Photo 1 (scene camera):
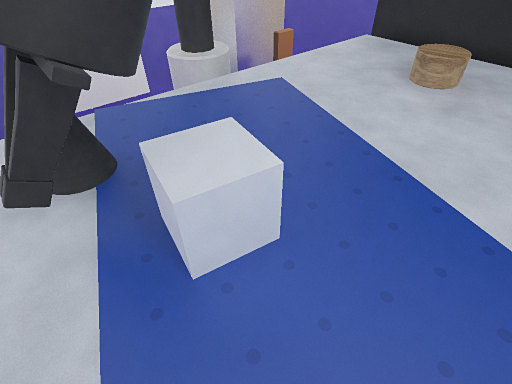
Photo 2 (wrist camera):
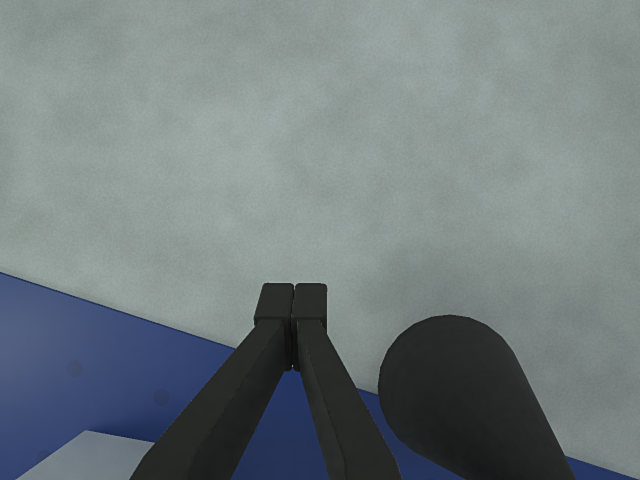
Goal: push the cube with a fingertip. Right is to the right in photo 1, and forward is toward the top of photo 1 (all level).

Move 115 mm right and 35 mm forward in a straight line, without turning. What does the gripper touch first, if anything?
The cube
